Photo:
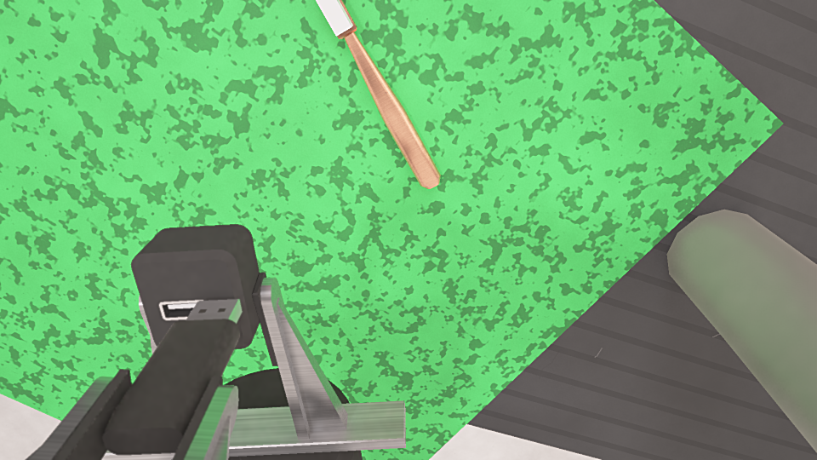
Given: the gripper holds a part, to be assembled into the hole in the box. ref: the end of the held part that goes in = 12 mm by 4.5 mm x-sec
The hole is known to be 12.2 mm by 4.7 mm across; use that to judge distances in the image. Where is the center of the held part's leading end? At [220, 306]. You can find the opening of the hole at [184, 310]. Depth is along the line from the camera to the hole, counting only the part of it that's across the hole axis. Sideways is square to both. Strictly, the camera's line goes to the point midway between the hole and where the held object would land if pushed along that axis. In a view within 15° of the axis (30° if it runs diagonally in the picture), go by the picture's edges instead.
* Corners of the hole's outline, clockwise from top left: [161, 304], [203, 302], [206, 315], [165, 318]
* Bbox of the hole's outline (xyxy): [161, 302, 206, 318]
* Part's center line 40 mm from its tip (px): [163, 406]
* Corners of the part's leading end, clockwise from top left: [197, 300], [239, 298], [242, 311], [200, 313]
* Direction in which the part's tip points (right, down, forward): [-0.01, -0.42, 0.91]
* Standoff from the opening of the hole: 2.9 mm
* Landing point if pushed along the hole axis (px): [223, 300]
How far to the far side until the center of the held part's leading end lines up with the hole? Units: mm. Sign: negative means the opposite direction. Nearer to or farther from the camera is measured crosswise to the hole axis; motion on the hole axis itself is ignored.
9.2
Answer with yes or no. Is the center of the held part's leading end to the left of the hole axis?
No
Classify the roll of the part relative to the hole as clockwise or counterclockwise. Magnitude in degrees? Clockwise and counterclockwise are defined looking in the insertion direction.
Clockwise, 1°
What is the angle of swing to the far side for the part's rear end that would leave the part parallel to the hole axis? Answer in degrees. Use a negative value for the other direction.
0
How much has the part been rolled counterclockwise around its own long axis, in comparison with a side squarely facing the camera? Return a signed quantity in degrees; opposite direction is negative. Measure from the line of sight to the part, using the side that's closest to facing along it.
35
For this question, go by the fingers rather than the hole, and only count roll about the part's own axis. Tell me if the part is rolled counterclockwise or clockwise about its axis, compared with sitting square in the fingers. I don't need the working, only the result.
Counterclockwise
